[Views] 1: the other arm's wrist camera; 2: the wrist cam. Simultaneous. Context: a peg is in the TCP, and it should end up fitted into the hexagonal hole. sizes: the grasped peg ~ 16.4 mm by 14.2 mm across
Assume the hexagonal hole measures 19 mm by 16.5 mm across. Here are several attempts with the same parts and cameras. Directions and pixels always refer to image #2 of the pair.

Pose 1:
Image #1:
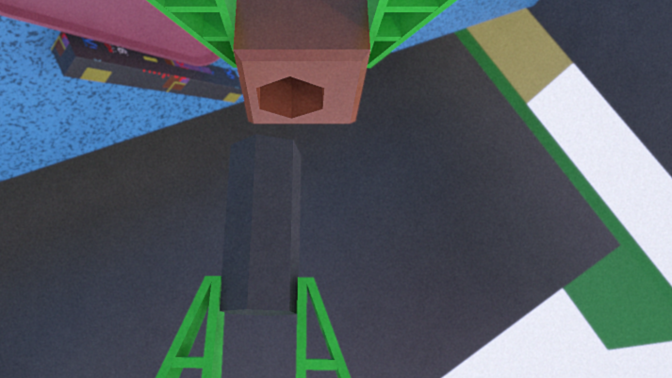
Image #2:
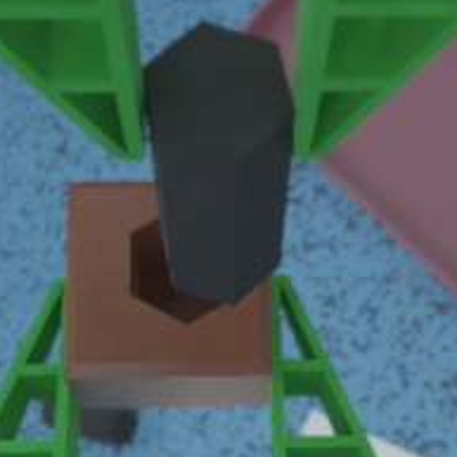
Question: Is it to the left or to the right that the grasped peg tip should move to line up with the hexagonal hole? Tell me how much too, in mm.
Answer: 4.8 mm left
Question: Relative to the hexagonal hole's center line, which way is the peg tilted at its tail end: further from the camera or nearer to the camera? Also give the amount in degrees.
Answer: 2° further
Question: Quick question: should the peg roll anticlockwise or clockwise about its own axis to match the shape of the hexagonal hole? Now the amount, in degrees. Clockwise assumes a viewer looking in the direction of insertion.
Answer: 12° clockwise

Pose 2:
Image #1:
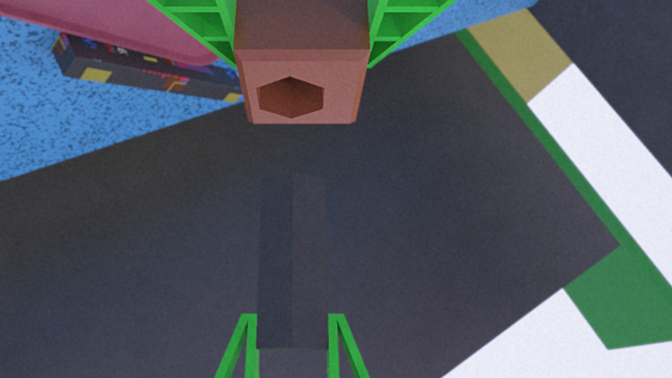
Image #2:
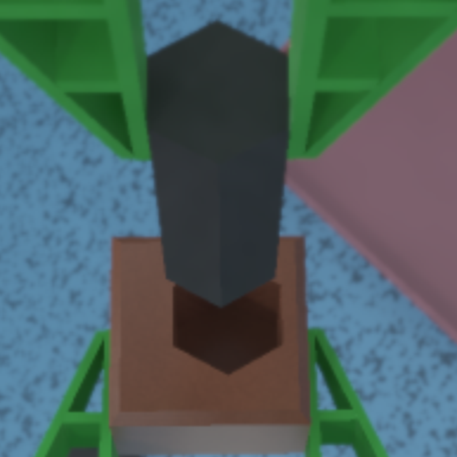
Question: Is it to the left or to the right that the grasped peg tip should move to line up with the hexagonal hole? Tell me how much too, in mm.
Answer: 0.9 mm right
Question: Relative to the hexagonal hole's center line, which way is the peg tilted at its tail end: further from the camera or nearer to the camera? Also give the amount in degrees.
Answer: 0°
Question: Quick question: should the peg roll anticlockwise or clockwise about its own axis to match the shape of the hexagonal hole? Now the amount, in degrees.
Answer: 0°
